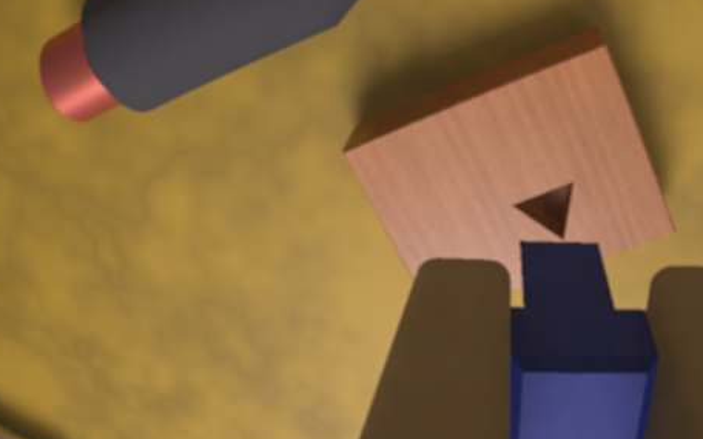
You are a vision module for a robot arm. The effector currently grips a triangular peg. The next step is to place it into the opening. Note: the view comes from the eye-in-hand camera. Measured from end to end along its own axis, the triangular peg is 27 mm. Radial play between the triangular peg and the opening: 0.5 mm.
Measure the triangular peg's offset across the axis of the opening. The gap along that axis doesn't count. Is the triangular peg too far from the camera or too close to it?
Too close to the camera, by 10 mm.
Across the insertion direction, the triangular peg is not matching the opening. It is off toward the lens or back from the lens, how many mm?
Toward the lens, 10 mm.
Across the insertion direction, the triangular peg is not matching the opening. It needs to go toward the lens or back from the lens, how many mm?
Back from the lens, 10 mm.
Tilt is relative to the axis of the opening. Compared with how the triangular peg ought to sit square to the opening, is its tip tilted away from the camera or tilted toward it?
Away from the camera
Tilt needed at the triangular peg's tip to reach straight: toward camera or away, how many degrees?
Toward, 2°
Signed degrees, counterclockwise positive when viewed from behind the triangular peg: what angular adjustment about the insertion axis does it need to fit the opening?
+25
